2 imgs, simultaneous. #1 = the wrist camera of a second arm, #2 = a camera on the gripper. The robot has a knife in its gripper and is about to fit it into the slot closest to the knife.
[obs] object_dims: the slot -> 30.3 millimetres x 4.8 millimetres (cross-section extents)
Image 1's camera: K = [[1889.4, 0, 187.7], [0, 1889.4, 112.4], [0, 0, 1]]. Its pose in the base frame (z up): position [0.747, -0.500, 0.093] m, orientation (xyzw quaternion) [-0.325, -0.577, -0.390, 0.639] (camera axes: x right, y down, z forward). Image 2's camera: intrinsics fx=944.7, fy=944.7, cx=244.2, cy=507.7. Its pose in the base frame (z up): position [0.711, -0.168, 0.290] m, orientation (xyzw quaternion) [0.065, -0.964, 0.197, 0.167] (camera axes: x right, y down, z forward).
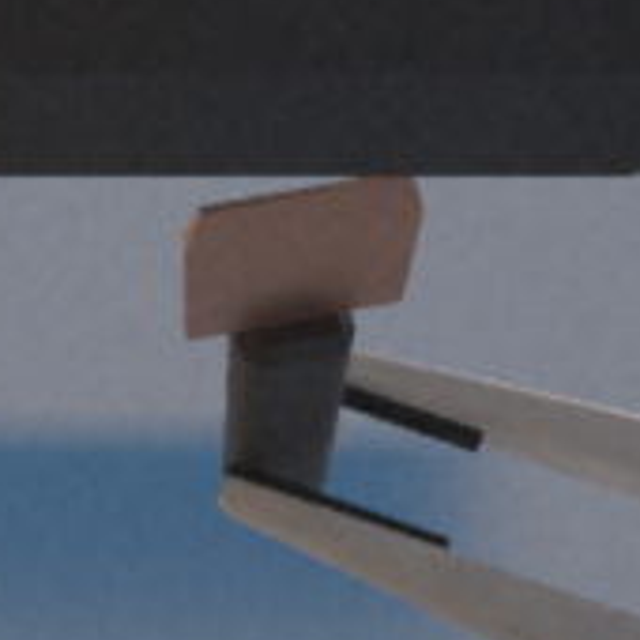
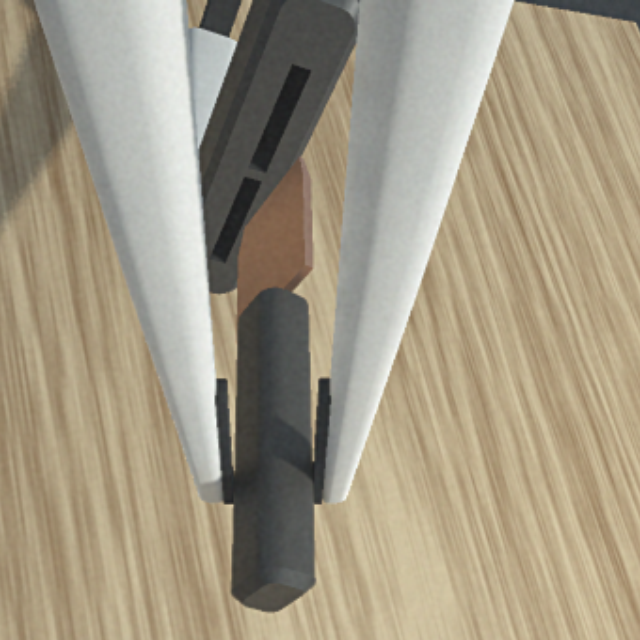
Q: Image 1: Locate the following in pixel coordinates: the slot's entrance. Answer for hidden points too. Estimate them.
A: (341, 82)
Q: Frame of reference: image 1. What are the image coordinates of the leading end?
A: (307, 191)
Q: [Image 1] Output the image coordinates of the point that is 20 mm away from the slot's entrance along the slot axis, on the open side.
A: (328, 175)
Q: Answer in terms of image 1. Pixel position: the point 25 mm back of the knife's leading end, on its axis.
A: (296, 284)
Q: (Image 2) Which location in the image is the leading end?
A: (272, 194)
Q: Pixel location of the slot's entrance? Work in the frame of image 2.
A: (278, 121)
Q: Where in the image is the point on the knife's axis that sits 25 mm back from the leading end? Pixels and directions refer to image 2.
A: (272, 275)
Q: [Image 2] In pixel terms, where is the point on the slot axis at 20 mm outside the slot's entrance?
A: (278, 179)
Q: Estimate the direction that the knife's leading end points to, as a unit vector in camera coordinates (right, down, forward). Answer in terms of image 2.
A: [0.02, -0.86, 0.51]
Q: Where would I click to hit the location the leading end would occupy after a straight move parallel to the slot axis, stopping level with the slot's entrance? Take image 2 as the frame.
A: (273, 128)
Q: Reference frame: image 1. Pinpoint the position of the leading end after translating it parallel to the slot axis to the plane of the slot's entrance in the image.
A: (320, 87)
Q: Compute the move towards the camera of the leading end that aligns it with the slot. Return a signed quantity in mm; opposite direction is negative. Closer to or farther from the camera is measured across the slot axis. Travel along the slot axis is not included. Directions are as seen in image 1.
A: -1
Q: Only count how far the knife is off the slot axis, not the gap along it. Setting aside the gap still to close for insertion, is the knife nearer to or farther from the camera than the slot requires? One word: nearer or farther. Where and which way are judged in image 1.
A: nearer
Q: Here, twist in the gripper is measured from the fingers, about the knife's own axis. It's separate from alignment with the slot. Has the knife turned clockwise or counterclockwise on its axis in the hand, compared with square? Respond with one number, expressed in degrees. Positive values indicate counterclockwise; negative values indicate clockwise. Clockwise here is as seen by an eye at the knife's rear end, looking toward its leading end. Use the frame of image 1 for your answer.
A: -31.6
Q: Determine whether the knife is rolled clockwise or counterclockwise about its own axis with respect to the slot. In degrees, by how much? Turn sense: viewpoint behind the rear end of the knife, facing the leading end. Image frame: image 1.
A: 11.2° clockwise
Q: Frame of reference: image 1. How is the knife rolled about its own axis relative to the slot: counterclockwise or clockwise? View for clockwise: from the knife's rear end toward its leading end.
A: clockwise
